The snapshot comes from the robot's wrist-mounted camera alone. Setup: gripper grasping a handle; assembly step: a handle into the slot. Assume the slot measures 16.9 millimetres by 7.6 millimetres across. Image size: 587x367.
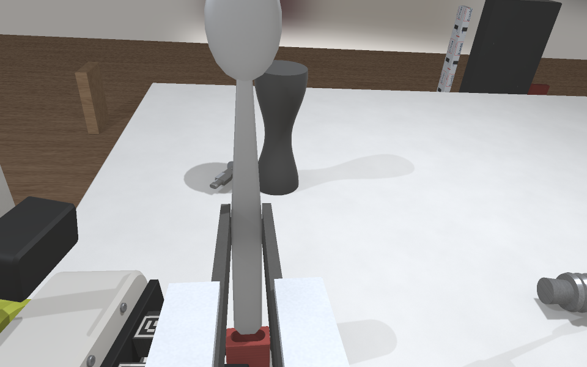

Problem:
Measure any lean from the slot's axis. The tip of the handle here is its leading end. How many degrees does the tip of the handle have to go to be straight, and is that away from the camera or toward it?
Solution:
4°, away from the camera
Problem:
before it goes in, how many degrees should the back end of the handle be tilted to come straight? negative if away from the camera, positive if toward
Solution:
+4°
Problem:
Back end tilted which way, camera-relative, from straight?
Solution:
Away from the camera.
